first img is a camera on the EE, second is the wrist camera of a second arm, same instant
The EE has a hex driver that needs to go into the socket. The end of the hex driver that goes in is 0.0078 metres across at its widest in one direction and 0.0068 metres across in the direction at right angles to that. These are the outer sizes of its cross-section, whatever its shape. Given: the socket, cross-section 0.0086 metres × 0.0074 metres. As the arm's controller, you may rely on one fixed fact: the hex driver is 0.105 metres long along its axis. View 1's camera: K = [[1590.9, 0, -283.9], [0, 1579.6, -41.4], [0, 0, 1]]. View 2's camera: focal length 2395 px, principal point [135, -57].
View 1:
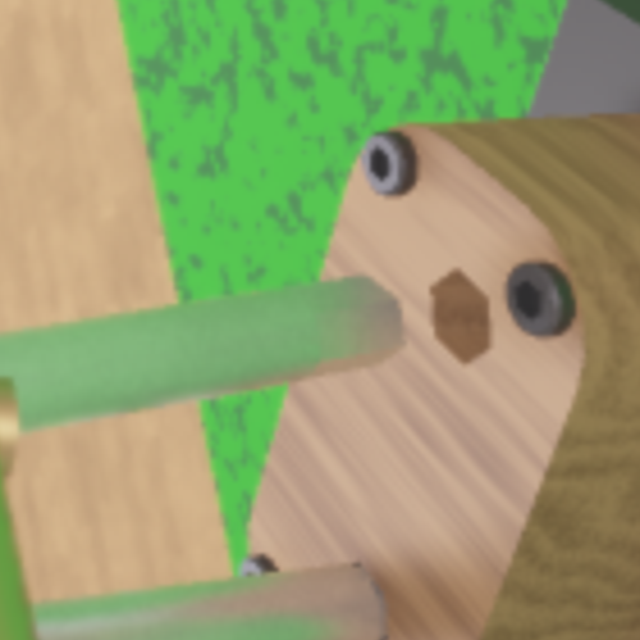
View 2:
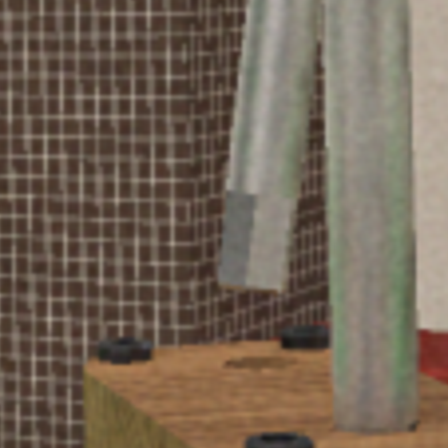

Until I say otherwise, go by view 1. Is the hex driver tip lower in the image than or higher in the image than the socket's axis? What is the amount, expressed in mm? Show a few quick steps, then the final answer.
Tip at [376, 318], socket at [460, 316]
Gap along the axis ≈ 7.7 mm
Pushed straight in, it lands at [453, 312]
Its miss has a component of 4.7 px toward the top of the picture
Scale that way ≈ 11.84 px/mm
Offset = 4.7 / 11.84 = 0.4 mm
So: Higher, 0.4 mm
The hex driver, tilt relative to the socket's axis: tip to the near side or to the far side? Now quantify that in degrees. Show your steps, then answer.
If it were straight, the hex driver would be seen about 55° from end-on
It's seen about 47° from end-on
Its rear end leans 55 - 47 = 8° to the near side, so its tip points to the far side
So: Far side, 8°
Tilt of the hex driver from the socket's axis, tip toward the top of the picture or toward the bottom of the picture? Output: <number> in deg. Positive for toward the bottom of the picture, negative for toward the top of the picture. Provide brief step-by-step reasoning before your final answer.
Tip at [376, 318]
30 mm back along its center line: [88, 368]
If it were straight, that would be at [55, 345]
The difference has a component of 26.1 px toward the bottom of the picture
At about 12.78 px/mm, that's 26.1 / 12.78 = 2.0 mm
Its rear end leans asin(2.0 / 30) = 4° that way, so its tip points toward the top of the picture
So: -4
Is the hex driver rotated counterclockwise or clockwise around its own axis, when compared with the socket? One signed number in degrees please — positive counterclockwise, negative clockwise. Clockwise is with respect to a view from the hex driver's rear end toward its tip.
3
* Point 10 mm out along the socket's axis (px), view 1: [359, 325]
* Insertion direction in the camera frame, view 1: [0.97, -0.02, 0.23]
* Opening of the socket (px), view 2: [260, 362]
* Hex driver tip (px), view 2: [251, 290]
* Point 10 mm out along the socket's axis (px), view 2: [258, 267]
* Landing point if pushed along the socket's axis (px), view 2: [253, 363]
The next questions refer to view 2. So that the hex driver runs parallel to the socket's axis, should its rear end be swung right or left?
Left
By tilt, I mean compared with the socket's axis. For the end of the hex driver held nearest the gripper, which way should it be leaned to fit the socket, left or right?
left
